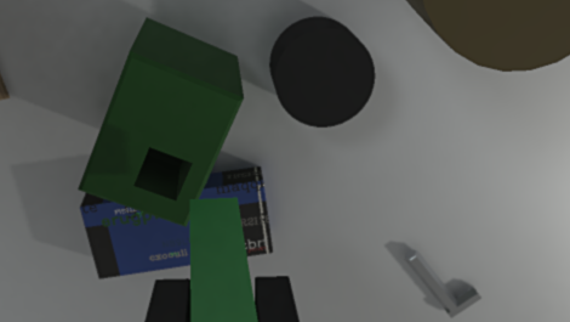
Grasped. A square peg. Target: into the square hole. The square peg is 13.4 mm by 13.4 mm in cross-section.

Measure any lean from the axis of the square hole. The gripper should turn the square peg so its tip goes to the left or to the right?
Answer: So the tip goes to the right.
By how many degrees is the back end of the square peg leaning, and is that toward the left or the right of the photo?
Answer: 2°, toward the right.
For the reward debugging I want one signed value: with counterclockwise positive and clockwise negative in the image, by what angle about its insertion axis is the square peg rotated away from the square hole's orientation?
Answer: 24°
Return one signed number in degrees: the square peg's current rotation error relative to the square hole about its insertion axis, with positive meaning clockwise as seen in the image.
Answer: -24
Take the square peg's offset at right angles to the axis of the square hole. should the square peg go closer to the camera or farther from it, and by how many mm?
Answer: closer to the camera, 6.0 mm
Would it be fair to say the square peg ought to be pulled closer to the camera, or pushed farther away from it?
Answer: pulled
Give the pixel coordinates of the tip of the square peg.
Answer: (214, 219)
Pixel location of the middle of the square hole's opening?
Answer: (163, 174)
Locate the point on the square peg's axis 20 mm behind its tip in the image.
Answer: (217, 255)
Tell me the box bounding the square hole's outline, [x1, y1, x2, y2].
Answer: [133, 146, 192, 201]
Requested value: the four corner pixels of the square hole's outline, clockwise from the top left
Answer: (149, 146), (192, 163), (176, 201), (133, 185)
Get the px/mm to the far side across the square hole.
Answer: 3.0
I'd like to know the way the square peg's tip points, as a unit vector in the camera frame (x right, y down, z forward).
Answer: [-0.15, -0.40, 0.91]
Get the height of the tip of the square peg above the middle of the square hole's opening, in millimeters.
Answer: 15.6
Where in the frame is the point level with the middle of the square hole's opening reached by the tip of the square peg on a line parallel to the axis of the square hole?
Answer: (213, 196)
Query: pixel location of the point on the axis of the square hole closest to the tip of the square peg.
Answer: (159, 197)
